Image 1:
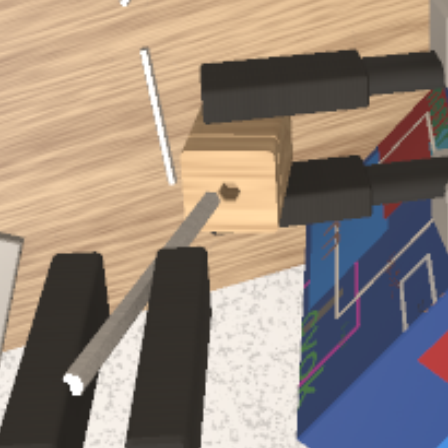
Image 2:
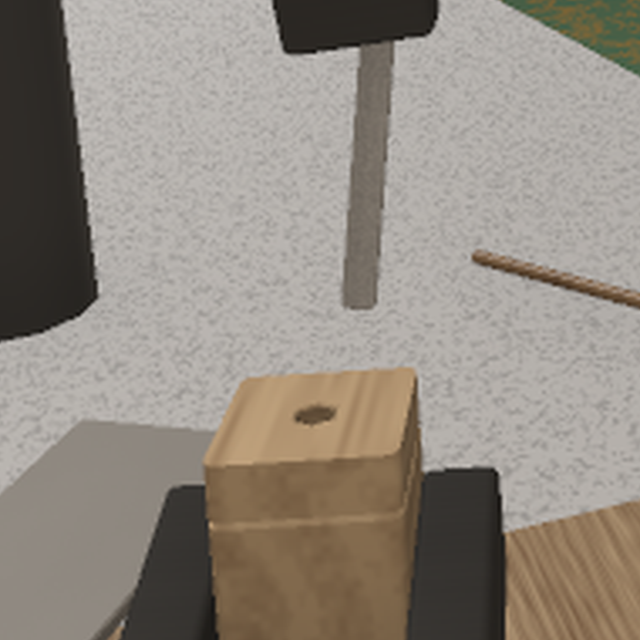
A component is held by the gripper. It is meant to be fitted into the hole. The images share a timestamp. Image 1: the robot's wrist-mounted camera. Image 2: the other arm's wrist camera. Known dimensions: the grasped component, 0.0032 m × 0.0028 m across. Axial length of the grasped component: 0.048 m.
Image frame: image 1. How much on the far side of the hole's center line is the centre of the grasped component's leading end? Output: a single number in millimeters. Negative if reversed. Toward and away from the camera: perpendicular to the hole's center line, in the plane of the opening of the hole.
-4
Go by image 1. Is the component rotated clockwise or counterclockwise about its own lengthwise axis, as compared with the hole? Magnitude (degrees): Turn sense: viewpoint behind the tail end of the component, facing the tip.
Hard to tell from this view: somewhere between 22.0° clockwise and 6.0° counterclockwise. I'd look again from closer, or from another side.
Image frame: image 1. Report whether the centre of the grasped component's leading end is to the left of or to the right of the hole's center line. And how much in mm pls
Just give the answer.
Left, 2 mm
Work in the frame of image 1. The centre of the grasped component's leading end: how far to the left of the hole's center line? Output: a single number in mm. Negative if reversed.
2
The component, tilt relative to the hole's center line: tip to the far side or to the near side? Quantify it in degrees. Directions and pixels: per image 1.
Far side, 4.0°
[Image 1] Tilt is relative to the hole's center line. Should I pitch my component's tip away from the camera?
No.
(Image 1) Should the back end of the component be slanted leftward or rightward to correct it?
It should be slanted rightward.
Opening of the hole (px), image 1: x=229, y=192
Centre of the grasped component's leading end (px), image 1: x=211, y=199
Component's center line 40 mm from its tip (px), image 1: x=103, y=343
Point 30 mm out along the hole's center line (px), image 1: x=193, y=308
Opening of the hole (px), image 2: x=315, y=413
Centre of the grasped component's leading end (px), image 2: x=358, y=306
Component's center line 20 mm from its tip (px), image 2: x=375, y=71
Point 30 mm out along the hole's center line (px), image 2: x=288, y=68
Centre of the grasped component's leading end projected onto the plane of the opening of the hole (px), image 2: x=366, y=404
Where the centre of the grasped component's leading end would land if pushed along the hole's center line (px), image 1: x=221, y=170
